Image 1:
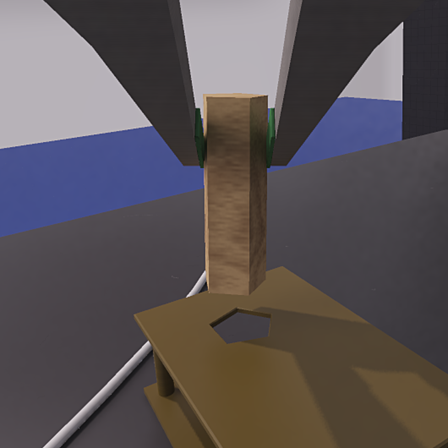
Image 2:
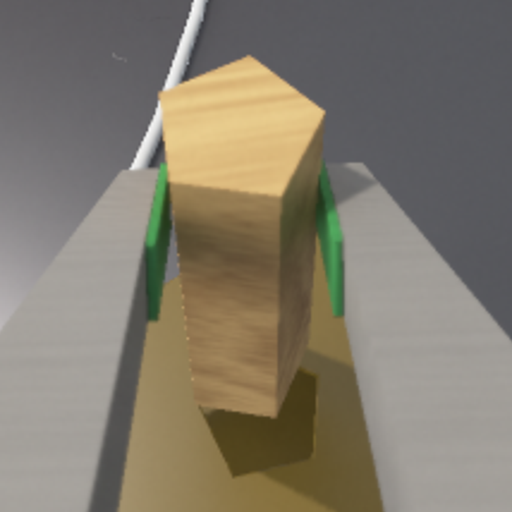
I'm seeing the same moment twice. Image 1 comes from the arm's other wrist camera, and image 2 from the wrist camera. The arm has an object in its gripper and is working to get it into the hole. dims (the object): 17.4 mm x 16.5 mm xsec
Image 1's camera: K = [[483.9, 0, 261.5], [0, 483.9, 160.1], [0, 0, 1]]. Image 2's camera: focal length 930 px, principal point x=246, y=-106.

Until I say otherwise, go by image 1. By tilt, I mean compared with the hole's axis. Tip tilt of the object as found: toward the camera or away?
As found, the tip is tilted 2° toward the camera.
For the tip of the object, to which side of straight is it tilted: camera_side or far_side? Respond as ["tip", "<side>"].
["tip", "camera_side"]
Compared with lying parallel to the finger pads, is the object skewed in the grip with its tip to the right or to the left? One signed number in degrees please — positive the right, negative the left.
0
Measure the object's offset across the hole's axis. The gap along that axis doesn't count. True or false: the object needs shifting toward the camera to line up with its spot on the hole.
True
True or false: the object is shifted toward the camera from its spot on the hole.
False
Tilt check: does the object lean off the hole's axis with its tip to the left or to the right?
Left
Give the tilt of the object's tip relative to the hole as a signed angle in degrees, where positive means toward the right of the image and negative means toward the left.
-4°
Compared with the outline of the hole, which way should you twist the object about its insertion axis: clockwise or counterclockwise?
Twist it counterclockwise.
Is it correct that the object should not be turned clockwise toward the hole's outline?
Yes
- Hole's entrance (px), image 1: x=242, y=324
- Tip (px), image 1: x=233, y=281
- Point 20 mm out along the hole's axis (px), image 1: x=237, y=257
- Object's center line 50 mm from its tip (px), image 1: x=233, y=101
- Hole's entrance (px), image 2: x=262, y=408
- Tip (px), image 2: x=243, y=354
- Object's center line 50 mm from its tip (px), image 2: x=237, y=134
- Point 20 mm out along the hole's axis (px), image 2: x=251, y=350
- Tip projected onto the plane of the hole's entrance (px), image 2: x=250, y=387
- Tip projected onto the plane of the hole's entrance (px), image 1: x=236, y=318
